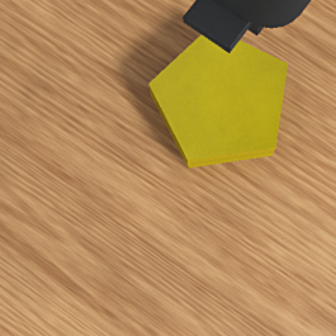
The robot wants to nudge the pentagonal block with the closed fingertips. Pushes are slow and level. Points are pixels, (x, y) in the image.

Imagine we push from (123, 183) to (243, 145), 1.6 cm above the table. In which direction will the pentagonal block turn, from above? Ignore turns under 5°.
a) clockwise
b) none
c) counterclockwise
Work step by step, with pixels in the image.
In the image, it goes mostly right.
The center of mass is at (221, 100).
The push's line passes below the center of mass.
Pushing right, below the center of mass, turns it counterclockwise.
Answer: c
